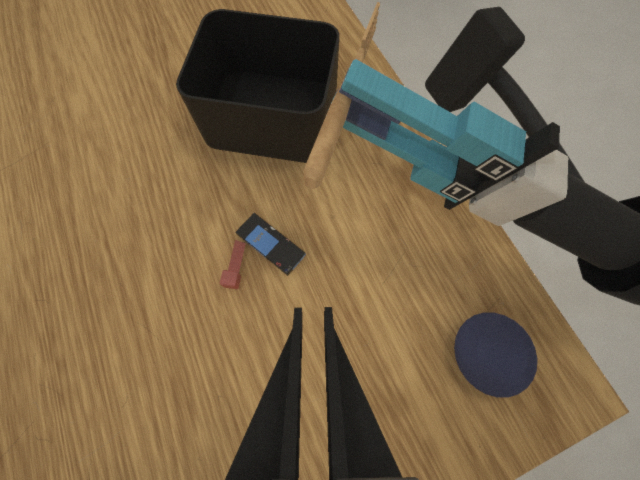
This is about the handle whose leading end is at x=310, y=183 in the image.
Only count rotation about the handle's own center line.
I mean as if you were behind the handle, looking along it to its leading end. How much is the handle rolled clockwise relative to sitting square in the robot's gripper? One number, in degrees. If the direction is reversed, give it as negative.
+18
